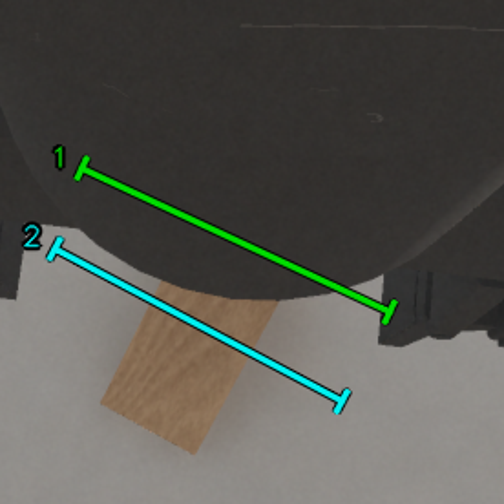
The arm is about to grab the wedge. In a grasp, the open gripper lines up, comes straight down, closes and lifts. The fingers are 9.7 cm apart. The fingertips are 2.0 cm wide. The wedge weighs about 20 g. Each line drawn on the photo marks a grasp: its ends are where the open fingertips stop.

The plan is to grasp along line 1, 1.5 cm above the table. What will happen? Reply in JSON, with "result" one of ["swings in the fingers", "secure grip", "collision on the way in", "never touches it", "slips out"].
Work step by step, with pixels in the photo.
Open fingertips: [81, 168] and [389, 311]
Way in: clear.
The fingers overlap it by 1.7 cm from their tips.
Width at the pads: 3.1 cm
Once gripped, the pads press on it head-on.
Weight: about 20 g
Center of mass: [210, 311], 1.9 cm horizontally from the middle of where it's gripped
The pads can hold that.
Answer: {"result": "secure grip"}
